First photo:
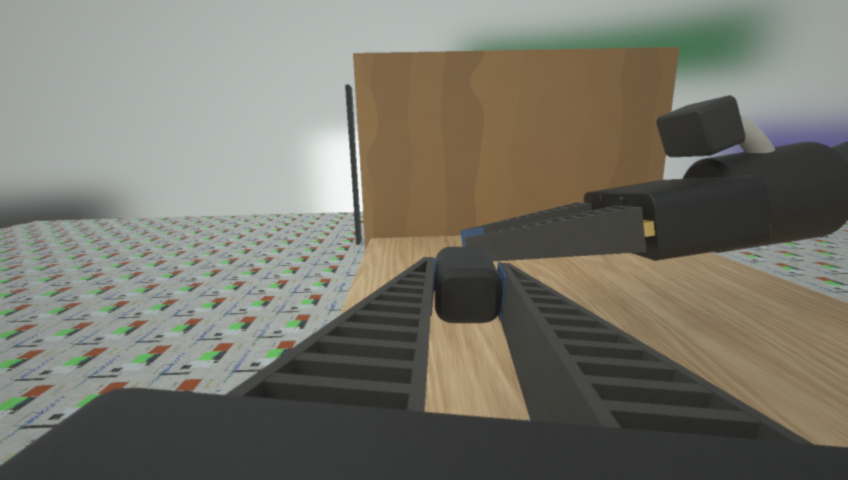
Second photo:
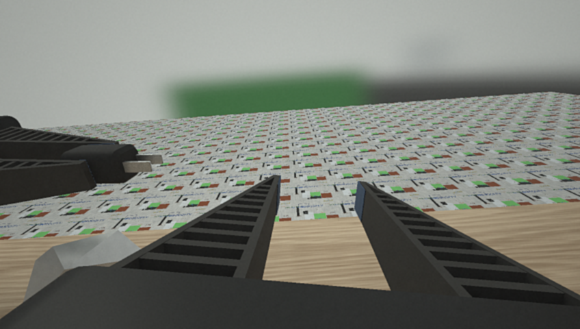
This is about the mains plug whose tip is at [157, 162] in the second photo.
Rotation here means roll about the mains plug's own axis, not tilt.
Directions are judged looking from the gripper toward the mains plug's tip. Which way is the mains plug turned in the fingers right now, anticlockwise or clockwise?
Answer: anticlockwise
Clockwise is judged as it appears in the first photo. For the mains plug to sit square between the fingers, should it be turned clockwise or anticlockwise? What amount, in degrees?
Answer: 5° clockwise
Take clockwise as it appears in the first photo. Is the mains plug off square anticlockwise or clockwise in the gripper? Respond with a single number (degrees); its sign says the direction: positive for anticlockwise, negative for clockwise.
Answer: 5
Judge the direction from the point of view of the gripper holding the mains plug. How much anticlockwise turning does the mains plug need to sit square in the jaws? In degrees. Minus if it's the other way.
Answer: -5
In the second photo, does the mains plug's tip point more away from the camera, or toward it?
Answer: toward
